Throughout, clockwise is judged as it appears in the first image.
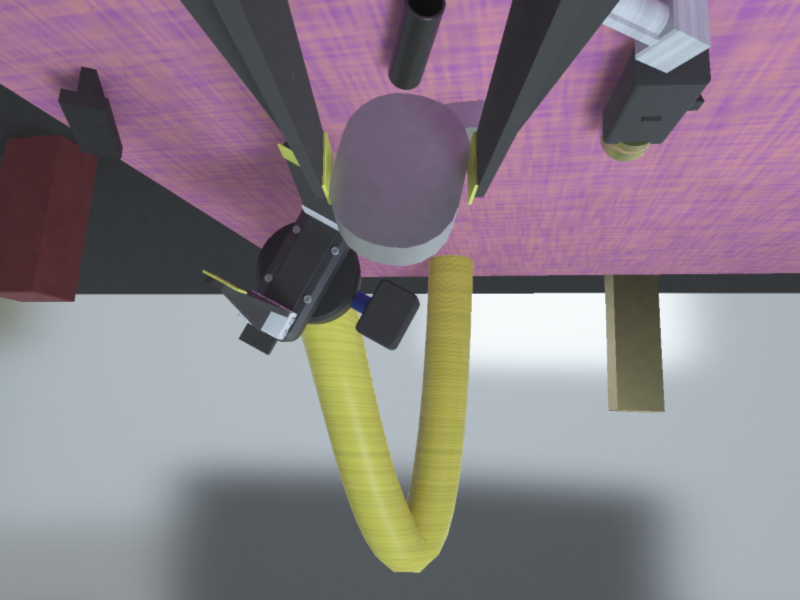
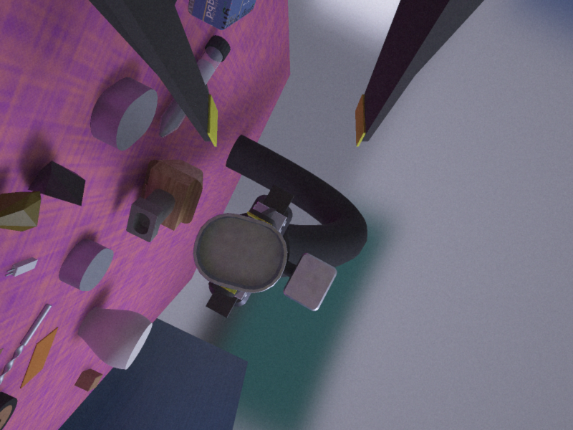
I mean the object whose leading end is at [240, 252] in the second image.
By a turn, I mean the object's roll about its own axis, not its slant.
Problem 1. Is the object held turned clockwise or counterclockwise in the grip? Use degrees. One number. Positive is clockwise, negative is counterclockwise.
13
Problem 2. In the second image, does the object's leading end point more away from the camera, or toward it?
toward
